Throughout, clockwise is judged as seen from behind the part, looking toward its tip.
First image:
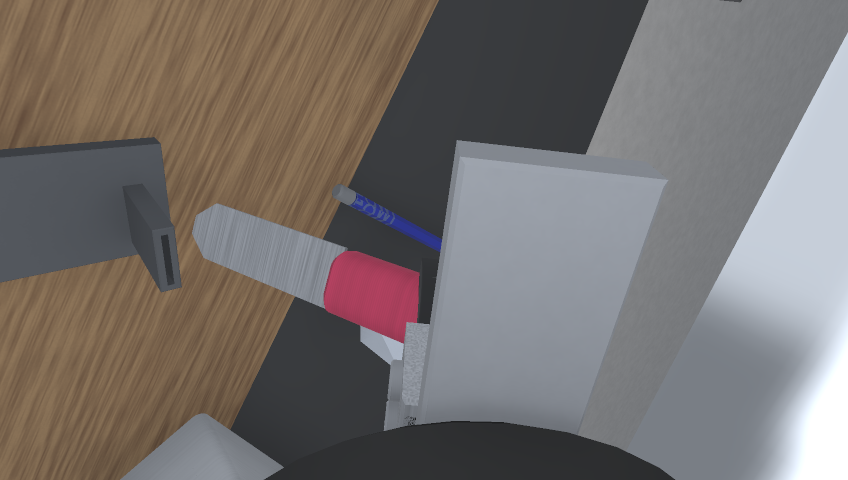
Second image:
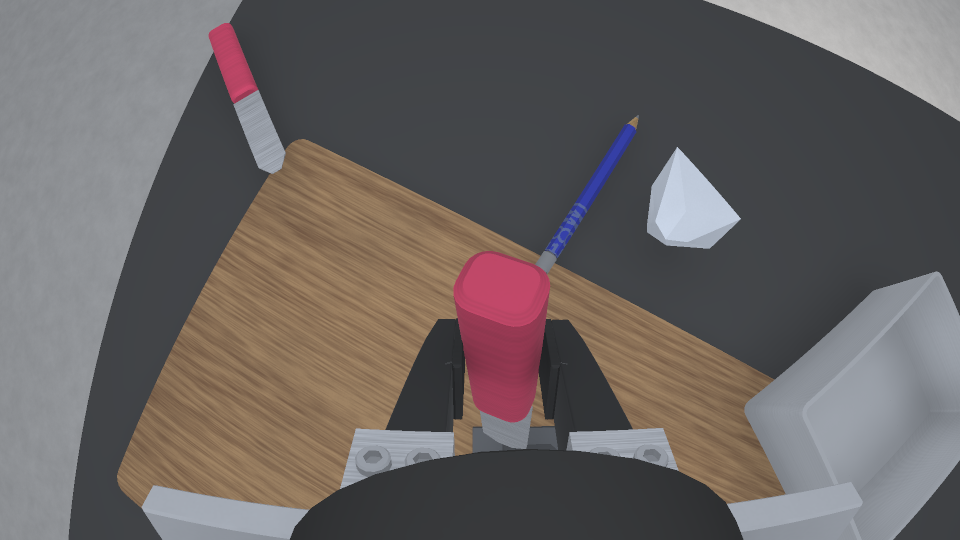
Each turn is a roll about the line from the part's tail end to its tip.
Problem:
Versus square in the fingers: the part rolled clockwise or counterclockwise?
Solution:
clockwise
